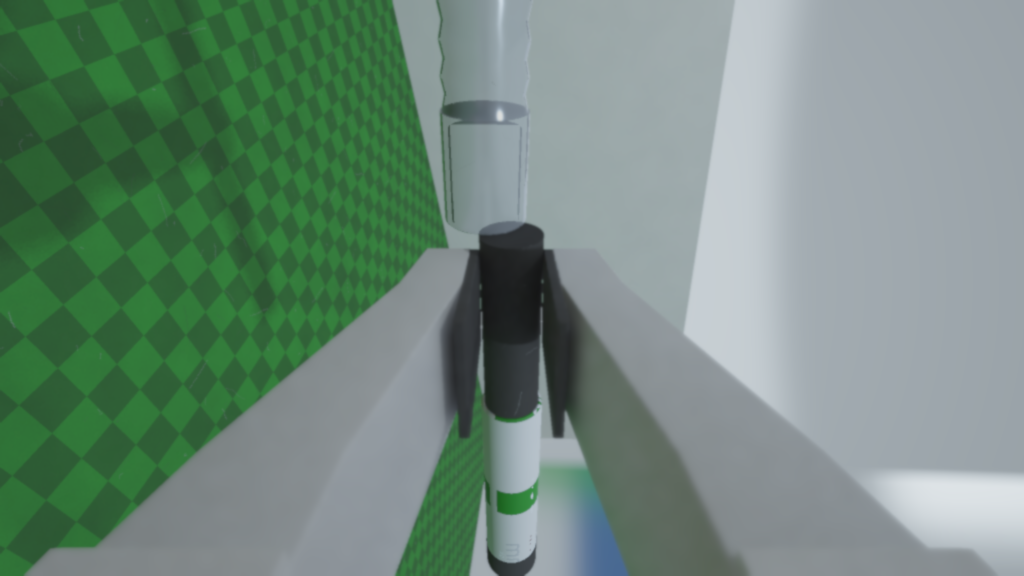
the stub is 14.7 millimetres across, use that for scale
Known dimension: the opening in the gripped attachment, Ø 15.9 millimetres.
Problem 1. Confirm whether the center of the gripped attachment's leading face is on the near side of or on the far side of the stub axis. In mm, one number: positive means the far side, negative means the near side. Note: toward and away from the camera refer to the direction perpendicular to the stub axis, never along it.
8.4
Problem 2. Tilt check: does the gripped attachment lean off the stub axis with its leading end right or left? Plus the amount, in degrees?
left, 1°
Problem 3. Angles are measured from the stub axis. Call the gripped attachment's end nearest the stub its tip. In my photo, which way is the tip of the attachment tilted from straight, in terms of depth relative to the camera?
Away from the camera
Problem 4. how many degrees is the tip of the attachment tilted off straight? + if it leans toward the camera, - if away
-2°
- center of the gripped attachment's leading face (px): (485, 217)
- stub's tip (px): (511, 234)
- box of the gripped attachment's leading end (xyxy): [445, 201, 525, 235]
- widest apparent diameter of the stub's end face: 66 px
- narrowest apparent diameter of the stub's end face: 27 px
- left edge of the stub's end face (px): (478, 234)
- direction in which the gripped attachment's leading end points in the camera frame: [-0.02, 0.85, 0.53]
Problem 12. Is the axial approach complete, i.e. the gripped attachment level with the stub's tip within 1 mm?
yes
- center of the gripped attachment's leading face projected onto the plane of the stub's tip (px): (485, 219)
